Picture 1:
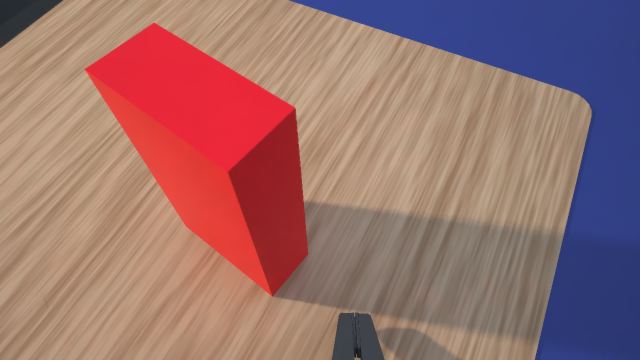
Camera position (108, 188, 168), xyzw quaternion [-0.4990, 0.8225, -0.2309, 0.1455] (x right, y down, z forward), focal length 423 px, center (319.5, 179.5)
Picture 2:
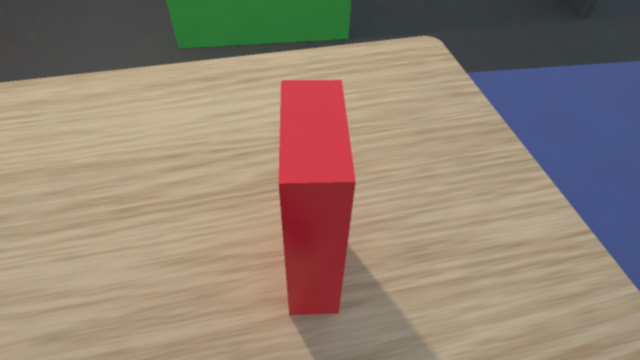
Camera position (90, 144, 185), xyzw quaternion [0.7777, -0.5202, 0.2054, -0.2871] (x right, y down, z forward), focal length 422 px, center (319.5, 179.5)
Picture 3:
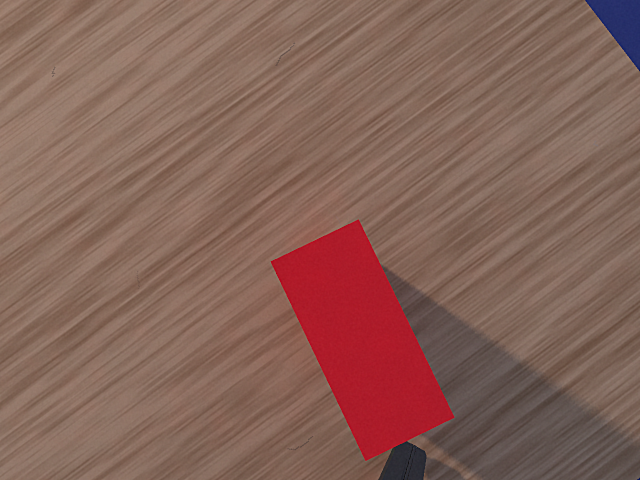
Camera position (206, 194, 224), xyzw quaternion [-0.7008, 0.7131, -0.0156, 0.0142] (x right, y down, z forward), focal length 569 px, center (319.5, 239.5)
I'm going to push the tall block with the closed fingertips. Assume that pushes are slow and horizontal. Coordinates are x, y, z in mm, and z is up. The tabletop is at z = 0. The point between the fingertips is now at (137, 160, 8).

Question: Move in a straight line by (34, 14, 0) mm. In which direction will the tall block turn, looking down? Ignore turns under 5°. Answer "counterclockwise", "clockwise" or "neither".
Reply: neither
